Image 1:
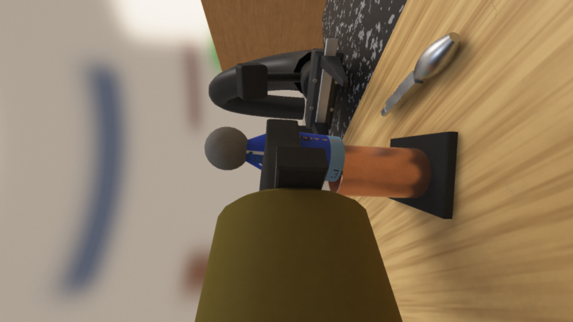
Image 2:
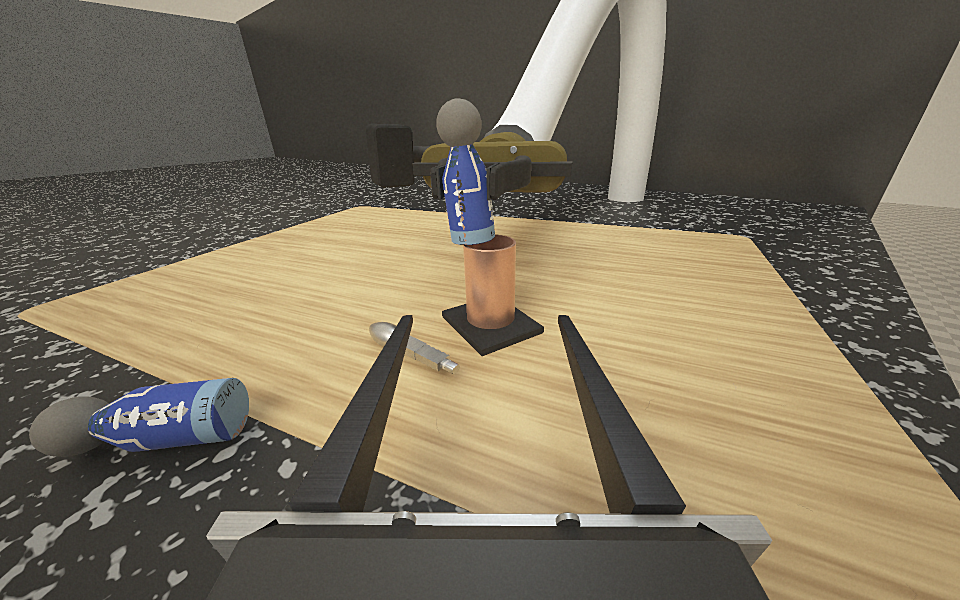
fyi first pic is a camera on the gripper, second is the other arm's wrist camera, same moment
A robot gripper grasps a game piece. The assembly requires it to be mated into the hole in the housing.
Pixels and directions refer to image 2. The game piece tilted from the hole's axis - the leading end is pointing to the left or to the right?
right

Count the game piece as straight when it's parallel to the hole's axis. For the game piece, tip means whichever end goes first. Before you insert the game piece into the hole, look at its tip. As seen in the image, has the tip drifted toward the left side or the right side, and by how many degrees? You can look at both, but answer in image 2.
The right side, 4.9 degrees

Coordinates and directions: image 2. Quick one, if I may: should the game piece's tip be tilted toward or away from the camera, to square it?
Away
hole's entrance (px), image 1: (333, 170)
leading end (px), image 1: (335, 159)
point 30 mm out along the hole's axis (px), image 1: (285, 168)
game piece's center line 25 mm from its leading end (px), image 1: (294, 155)
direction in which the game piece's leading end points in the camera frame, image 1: [0.98, 0.09, 0.15]
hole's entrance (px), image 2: (489, 241)
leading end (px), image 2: (473, 238)
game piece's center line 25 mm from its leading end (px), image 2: (468, 196)
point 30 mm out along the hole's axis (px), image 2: (488, 190)
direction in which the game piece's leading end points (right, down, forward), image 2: [0.12, 0.90, 0.42]
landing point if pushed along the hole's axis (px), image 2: (473, 241)
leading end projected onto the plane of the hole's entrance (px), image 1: (337, 159)
